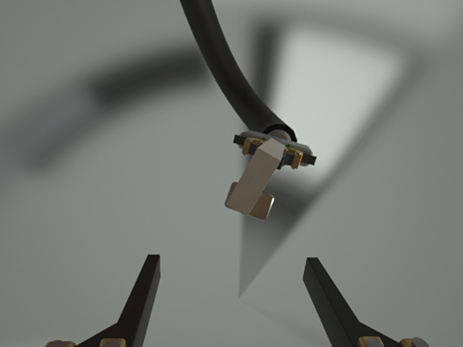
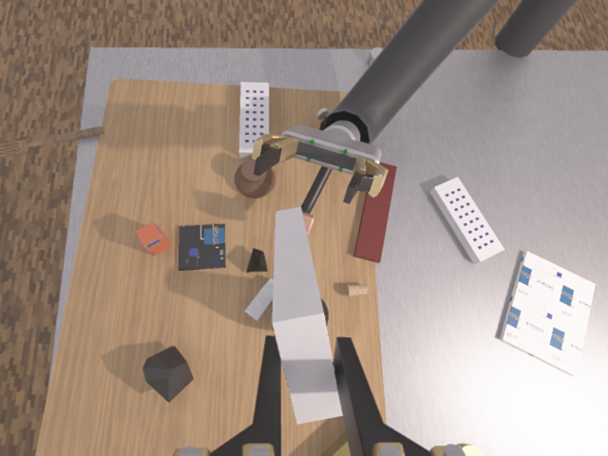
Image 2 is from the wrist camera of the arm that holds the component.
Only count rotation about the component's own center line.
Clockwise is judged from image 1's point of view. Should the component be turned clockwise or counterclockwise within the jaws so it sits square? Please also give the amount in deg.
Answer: Counterclockwise, 14.1 degrees
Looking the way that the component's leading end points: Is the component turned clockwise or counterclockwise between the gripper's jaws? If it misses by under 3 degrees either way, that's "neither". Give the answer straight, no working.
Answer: Counterclockwise
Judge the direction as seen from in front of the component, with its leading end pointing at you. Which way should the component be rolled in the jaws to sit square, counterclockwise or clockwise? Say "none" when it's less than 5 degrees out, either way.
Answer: Counterclockwise
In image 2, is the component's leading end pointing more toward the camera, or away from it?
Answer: Away
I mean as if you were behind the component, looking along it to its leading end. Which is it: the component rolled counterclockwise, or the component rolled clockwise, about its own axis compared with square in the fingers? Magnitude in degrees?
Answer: Counterclockwise, 14.1 degrees
